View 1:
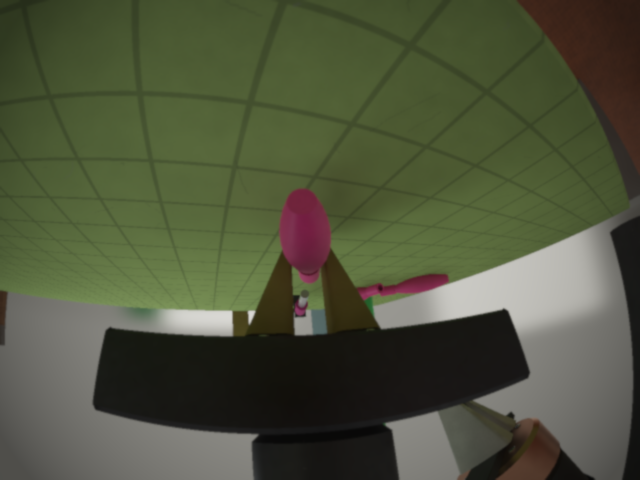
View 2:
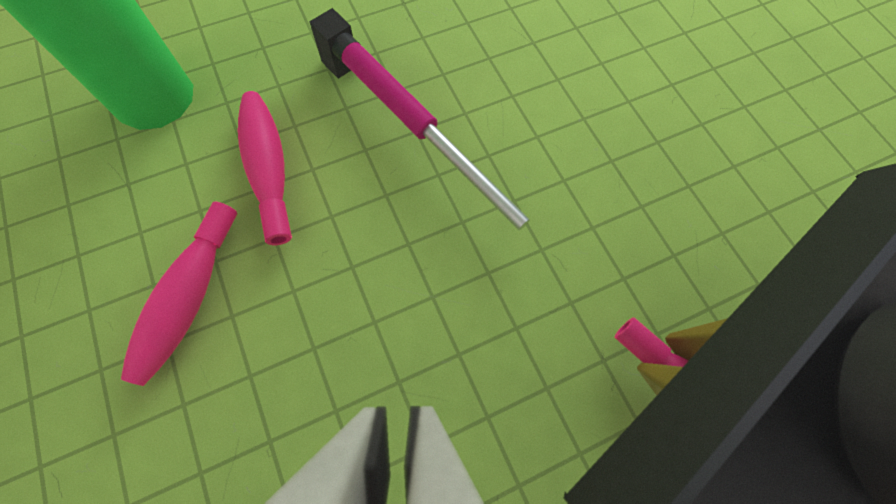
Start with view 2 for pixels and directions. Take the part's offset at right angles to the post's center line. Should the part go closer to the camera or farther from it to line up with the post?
Closer
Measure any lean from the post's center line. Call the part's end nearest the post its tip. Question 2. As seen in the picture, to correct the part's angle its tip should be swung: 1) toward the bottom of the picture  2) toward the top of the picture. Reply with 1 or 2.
2
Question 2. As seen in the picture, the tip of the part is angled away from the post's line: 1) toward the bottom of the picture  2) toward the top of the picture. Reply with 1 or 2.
1
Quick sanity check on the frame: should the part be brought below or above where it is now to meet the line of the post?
Above
